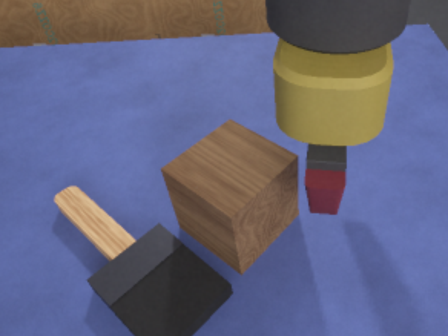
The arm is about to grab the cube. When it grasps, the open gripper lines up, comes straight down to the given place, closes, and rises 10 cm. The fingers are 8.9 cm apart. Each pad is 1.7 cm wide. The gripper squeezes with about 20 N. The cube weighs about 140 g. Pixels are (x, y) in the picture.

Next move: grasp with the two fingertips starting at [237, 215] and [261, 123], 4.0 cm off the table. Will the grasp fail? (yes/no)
yes
